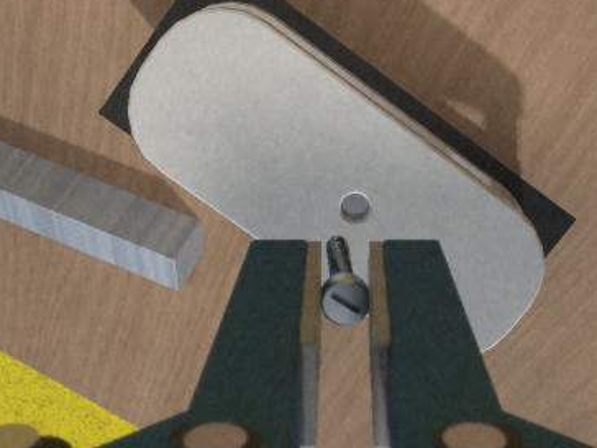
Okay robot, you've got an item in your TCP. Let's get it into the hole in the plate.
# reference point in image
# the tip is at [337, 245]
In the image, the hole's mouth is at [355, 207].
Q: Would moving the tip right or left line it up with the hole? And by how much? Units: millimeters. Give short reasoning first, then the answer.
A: Tip at [337, 245], hole at [355, 207]
Gap along the axis ≈ 19.1 mm
Pushed straight in, it lands at [337, 211]
Its miss has a component of 17.4 px left
Scale that way ≈ 6.7 px/mm
Offset = 17.4 / 6.7 = 2.6 mm
Answer: 2.6 mm right
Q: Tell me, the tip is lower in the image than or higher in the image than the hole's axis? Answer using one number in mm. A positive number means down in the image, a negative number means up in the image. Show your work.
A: Tip at [337, 245], hole at [355, 207]
Gap along the axis ≈ 19.1 mm
Pushed straight in, it lands at [337, 211]
Its miss has a component of 3.4 px down in the image
Scale that way ≈ 6.51 px/mm
Offset = 3.4 / 6.51 = 0.5 mm
Answer: 0.5
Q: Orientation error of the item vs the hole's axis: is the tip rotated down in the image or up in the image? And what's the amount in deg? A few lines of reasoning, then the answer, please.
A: Tip at [337, 245]
20 mm back along its center line: [344, 296]
If it were straight, that would be at [336, 292]
The difference has a component of 4.7 px down in the image
At about 8.24 px/mm, that's 4.7 / 8.24 = 0.6 mm
Its tail end leans asin(0.6 / 20) = 2° that way, so its tip points up in the image
Answer: 2° up
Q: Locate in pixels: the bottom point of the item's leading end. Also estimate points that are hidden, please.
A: [337, 256]
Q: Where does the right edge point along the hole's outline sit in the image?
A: [369, 207]
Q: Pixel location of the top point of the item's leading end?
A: [337, 234]
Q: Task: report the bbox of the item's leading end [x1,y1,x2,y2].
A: [325, 234, 348, 256]
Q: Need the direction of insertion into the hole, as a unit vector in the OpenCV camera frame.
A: [0.00, -0.26, 0.97]
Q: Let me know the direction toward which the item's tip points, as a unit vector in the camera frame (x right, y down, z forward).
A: [-0.05, -0.29, 0.96]
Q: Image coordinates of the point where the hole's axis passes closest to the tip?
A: [356, 241]
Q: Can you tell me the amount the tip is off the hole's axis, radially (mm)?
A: 2.6
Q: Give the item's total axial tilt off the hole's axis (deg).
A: 3
